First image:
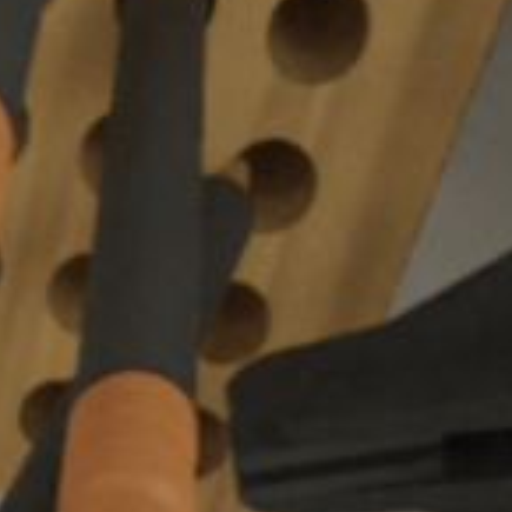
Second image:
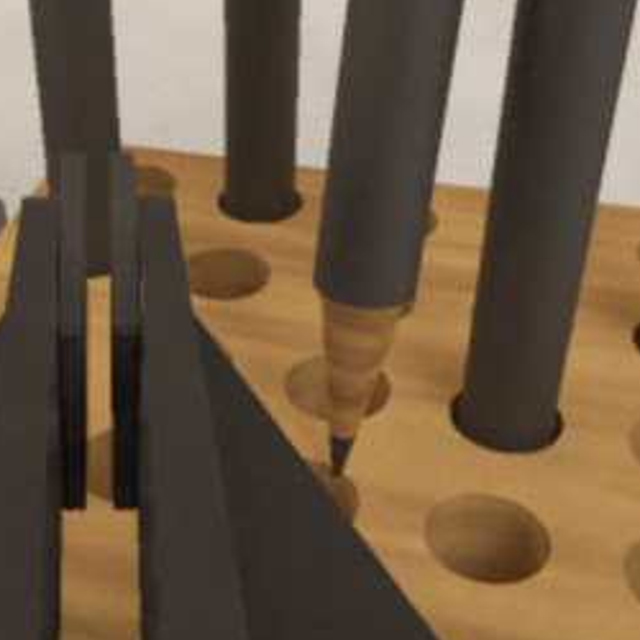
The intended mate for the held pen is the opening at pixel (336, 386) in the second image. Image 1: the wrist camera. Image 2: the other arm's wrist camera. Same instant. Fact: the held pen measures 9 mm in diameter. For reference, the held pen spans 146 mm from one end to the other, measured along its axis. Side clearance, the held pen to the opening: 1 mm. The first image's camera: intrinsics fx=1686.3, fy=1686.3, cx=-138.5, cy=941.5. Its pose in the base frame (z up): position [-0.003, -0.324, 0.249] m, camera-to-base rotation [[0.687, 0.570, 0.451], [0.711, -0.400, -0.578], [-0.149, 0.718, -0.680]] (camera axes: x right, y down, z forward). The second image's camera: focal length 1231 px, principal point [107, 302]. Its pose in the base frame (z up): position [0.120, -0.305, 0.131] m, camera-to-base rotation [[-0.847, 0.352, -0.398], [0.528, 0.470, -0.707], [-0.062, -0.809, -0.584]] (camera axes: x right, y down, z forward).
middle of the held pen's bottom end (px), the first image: [243, 158]
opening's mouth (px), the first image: [125, 157]
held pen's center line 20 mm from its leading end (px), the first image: [212, 219]
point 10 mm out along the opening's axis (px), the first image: [122, 193]
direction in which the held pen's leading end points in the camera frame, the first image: [0.32, -0.64, 0.69]
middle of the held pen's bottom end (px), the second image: [336, 475]
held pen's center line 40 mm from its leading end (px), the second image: [397, 56]
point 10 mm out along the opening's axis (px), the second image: [341, 308]
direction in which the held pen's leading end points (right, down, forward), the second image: [-0.04, 0.89, 0.45]
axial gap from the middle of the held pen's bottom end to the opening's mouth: 0.2 mm
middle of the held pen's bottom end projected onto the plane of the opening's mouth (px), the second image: [336, 476]
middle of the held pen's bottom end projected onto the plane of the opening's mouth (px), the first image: [243, 157]
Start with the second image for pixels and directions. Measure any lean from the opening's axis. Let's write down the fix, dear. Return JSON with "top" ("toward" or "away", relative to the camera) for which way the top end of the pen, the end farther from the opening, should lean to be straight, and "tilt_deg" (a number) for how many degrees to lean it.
{"top": "toward", "tilt_deg": 10}
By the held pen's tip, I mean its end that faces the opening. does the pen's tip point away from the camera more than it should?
no
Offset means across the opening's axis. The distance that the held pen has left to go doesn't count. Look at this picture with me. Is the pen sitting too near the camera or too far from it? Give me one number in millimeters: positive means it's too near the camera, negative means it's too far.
+13.2 mm
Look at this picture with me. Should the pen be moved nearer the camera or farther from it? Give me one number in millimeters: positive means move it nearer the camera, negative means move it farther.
-13.2 mm
